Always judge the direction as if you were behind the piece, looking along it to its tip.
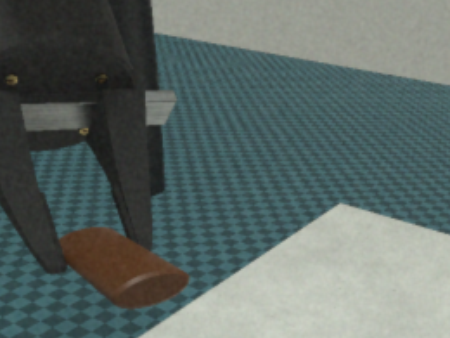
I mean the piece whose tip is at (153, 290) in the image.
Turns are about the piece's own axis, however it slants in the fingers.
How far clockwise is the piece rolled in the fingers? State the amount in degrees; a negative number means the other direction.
5
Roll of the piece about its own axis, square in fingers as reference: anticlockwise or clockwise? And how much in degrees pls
clockwise, 5°
